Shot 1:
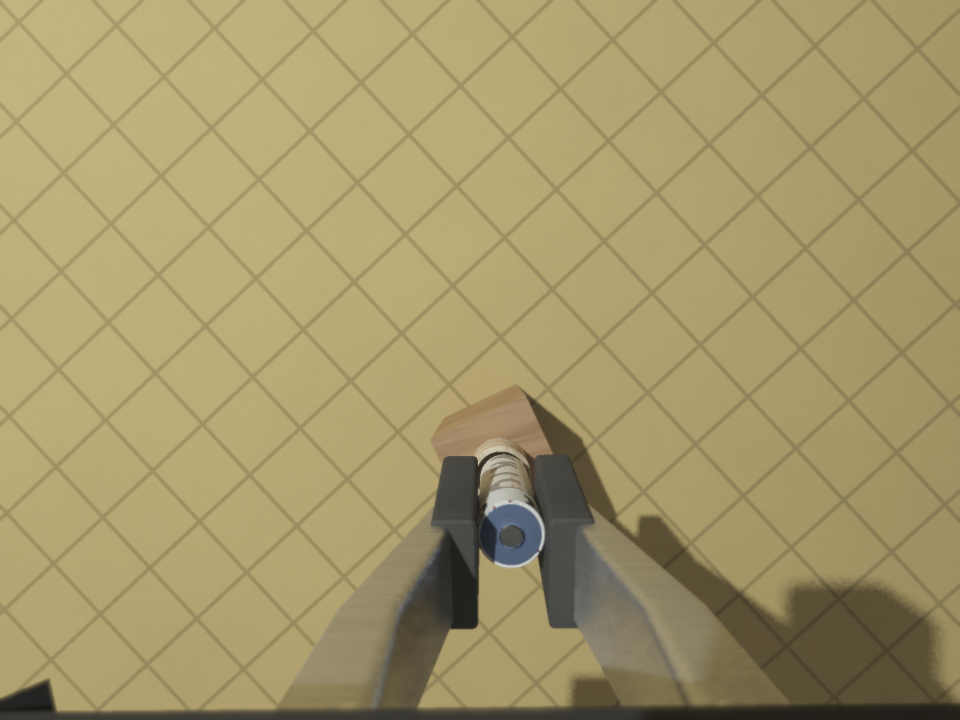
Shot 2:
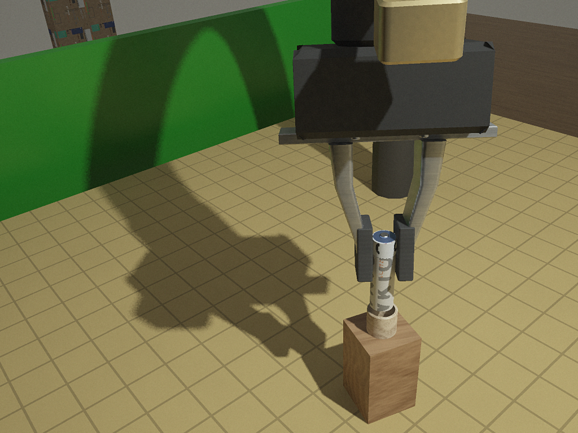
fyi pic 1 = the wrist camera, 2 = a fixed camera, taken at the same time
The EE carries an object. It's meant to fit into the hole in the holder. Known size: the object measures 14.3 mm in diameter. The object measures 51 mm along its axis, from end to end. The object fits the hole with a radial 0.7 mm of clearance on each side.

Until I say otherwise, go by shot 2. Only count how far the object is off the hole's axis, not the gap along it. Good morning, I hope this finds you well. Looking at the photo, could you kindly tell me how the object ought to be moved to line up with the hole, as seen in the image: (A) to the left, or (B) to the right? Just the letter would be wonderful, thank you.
B
